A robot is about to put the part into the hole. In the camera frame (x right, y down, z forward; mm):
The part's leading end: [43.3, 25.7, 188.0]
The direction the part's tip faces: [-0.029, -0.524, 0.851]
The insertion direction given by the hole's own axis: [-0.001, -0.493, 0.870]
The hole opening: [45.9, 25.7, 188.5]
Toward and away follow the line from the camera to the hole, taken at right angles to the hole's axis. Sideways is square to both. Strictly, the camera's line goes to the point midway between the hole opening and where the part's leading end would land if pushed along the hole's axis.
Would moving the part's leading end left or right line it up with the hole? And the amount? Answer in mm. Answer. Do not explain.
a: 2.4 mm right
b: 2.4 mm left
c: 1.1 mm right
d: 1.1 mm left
a
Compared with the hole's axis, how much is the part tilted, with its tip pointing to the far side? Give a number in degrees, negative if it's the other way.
-3
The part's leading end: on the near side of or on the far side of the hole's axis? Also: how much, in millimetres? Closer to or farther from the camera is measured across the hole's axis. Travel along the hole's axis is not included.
1.2 mm to the near side
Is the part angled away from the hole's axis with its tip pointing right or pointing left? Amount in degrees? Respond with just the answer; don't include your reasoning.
1 deg left
